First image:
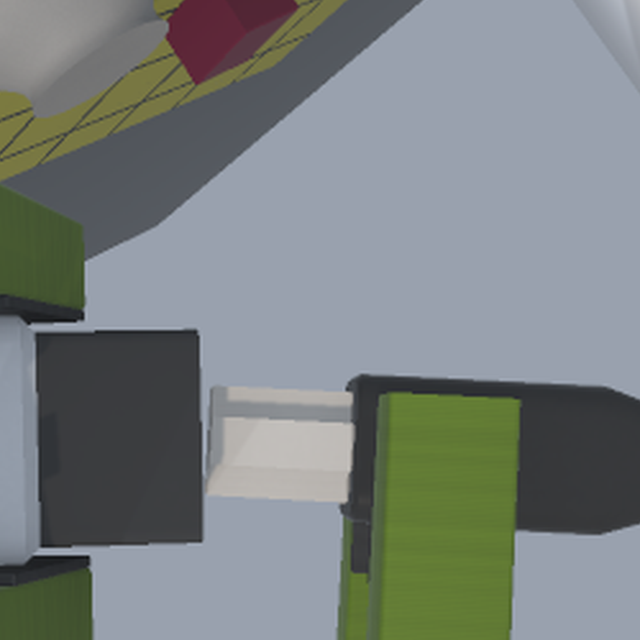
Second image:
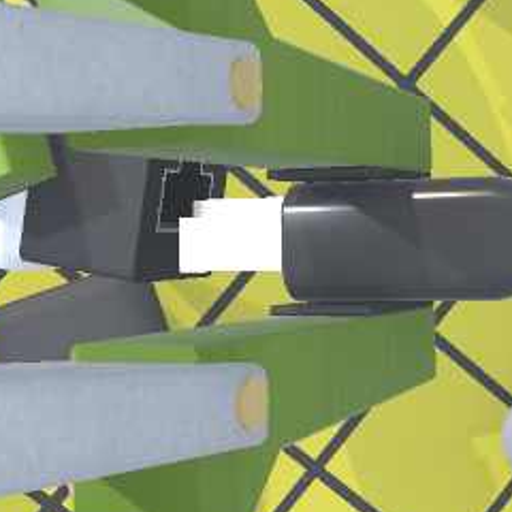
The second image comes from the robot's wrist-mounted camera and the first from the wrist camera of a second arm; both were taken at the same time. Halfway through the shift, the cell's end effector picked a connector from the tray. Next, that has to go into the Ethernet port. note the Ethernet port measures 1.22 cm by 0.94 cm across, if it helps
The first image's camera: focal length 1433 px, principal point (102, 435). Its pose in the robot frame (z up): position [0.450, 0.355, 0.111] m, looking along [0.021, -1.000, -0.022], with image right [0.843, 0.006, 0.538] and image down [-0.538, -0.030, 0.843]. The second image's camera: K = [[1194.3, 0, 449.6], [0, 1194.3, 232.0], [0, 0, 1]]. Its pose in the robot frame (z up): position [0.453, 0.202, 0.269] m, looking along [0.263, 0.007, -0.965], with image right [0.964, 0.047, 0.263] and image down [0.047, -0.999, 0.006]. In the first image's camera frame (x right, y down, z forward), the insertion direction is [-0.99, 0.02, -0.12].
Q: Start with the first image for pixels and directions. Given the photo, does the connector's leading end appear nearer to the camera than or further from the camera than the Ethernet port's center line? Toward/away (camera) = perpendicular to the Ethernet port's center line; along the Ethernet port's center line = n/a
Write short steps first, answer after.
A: The first image: leading end at (207, 440), Ethernet port at (183, 436)
The second image: leading end at (203, 244), Ethernet port at (185, 201)
Let g be the gap along the axis, d the offset away from the first image's camera, and s the offset downward in the first image
s ≈ 0.5 mm
In the first image it looks 2.7 mm out along the axis: 0.98 g - 0.18 d = 2.7
In the second image it looks 5.0 mm across the axis (down is positive): 1.0 d + 0.06 s = 5.0
Solving: g = 3.7 mm, d = 5.0 mm
=> further

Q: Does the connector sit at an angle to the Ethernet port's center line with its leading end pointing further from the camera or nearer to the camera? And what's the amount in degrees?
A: further, 10°

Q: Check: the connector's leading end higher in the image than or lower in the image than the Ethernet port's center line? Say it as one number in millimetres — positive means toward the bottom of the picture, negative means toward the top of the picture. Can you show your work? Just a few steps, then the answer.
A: Leading end at (207, 440), Ethernet port at (183, 436)
Gap along the axis ≈ 3.6 mm
Pushed straight in, it lands at (174, 441)
Its miss has a component of 4.5 px toward the bottom of the picture
Scale that way ≈ 9.45 px/mm
Offset = 4.5 / 9.45 = 0.5 mm
=> 0.5

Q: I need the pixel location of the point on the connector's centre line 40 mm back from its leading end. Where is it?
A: (584, 460)

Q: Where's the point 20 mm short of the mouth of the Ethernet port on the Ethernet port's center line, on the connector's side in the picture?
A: (369, 432)

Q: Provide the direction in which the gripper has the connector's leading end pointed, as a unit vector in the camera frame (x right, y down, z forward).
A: [-1.00, -0.05, 0.06]

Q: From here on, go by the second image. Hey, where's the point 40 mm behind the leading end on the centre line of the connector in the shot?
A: (504, 238)

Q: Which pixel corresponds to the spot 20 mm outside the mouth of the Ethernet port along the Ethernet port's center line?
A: (329, 226)

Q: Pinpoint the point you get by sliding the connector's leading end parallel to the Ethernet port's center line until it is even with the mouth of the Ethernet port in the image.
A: (178, 239)
